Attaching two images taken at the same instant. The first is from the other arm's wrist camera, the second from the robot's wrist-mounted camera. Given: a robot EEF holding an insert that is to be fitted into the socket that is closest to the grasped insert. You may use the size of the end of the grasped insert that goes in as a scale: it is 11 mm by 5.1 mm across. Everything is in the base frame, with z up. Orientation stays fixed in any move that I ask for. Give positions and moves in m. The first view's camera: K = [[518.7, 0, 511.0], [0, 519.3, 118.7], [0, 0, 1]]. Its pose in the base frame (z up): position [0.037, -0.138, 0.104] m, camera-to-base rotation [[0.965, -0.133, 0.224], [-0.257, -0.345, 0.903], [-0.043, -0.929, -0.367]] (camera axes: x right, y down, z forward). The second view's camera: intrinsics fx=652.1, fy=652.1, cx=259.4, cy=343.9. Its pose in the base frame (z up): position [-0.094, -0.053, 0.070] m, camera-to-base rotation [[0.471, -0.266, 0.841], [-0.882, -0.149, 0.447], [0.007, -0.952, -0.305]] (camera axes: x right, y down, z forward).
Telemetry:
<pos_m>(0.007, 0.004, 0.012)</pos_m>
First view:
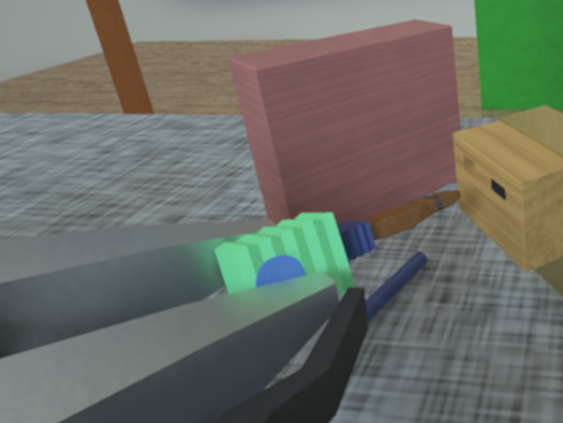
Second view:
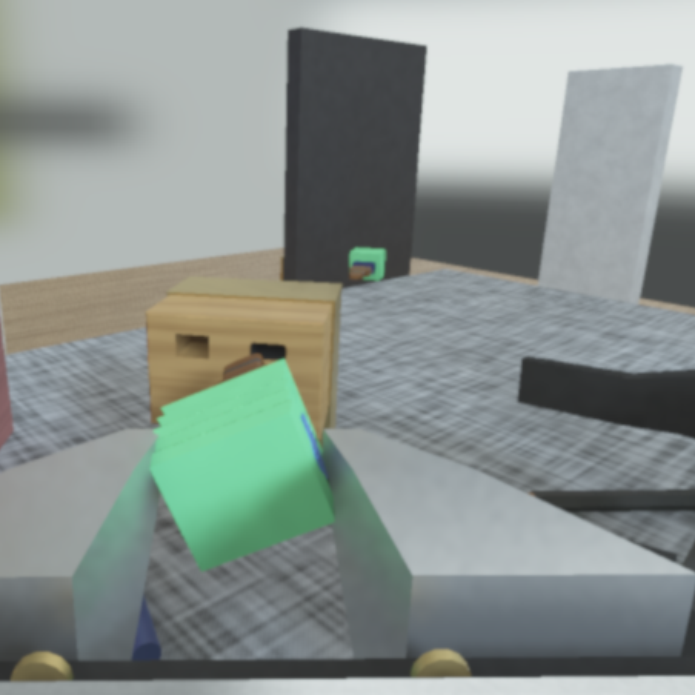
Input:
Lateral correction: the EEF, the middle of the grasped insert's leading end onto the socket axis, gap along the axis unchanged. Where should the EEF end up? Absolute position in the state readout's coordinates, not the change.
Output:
(0.008, 0.000, 0.010)

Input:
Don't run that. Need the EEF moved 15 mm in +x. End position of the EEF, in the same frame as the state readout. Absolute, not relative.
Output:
(0.022, 0.004, 0.012)
